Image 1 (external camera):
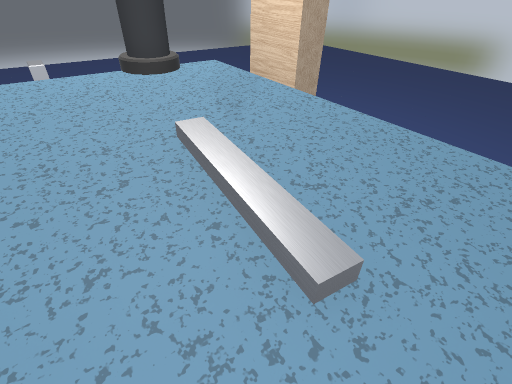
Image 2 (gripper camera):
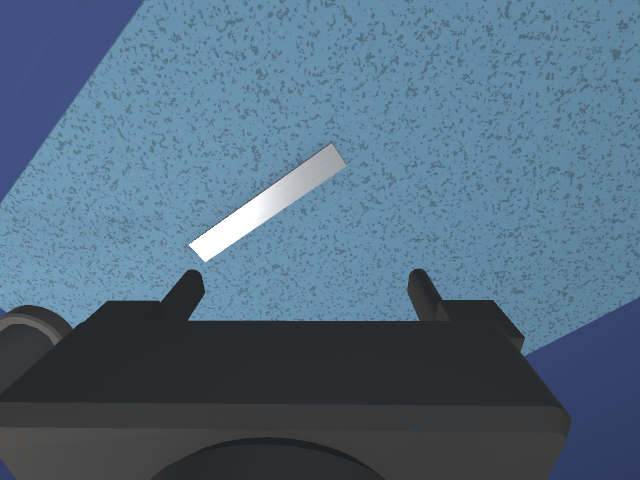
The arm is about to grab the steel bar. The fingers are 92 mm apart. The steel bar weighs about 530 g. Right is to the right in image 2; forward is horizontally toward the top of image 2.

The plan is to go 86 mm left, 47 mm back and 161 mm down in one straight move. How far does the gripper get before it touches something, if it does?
All the way
